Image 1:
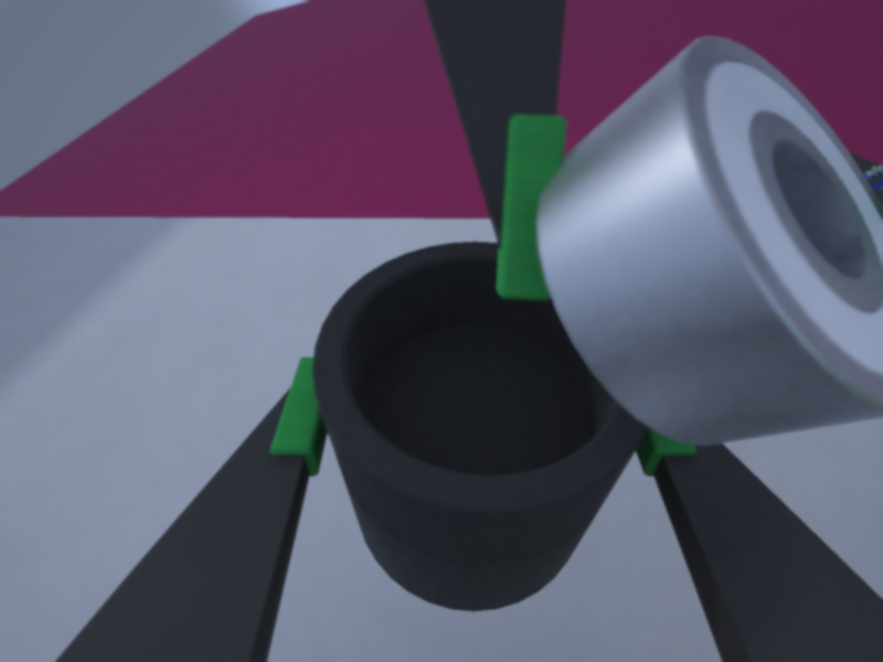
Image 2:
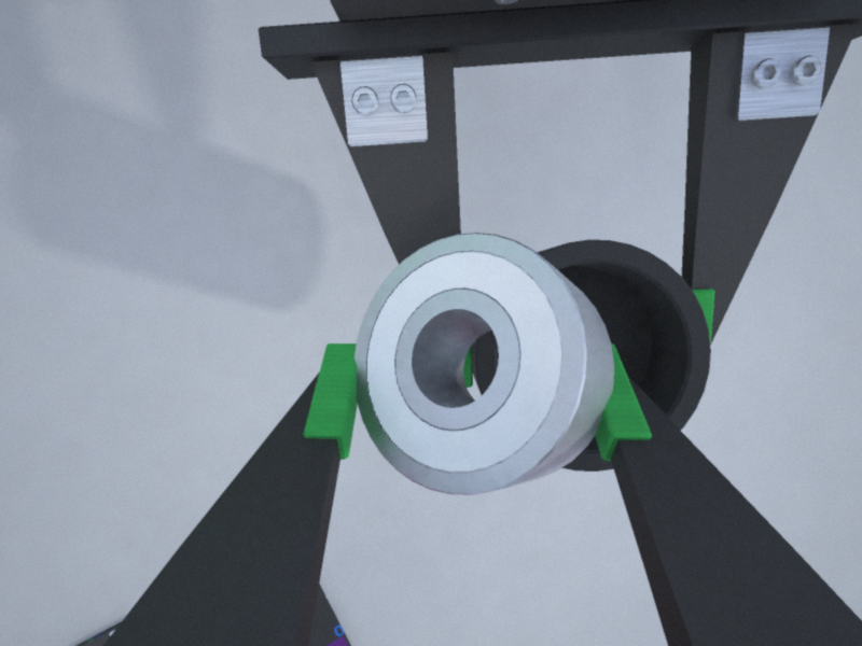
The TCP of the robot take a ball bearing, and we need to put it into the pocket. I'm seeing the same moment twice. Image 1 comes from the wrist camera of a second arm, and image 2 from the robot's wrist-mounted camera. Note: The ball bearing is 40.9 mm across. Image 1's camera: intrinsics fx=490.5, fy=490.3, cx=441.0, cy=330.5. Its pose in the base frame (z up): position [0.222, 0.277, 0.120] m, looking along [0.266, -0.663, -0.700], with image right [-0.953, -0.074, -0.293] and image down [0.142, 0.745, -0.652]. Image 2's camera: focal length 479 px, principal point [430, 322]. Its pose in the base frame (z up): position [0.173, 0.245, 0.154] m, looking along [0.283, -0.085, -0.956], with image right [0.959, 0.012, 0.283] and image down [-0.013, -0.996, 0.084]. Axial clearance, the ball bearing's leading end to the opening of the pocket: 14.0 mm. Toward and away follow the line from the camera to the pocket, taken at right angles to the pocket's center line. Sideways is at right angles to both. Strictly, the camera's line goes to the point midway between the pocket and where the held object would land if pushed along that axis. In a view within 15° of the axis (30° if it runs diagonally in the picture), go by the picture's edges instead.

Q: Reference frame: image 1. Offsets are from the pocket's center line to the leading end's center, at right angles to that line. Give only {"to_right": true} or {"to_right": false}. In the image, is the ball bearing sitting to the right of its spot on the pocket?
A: {"to_right": true}
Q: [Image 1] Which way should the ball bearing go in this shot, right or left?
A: It should go left.
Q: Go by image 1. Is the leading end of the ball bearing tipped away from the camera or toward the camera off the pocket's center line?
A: Away
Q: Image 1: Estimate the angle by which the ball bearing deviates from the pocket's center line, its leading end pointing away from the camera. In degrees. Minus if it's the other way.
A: 6
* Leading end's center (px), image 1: [661, 283]
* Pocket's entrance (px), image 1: [482, 345]
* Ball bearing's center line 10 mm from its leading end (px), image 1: [738, 246]
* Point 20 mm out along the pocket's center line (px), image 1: [493, 238]
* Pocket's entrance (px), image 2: [593, 358]
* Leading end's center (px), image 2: [500, 369]
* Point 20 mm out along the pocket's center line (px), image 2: [630, 376]
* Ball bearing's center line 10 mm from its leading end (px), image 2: [476, 363]
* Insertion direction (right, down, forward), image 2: [0.01, -0.08, 1.00]
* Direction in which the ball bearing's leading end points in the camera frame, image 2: [0.52, 0.18, 0.83]
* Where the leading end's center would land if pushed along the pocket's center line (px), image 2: [491, 357]
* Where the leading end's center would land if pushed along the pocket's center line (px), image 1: [630, 352]
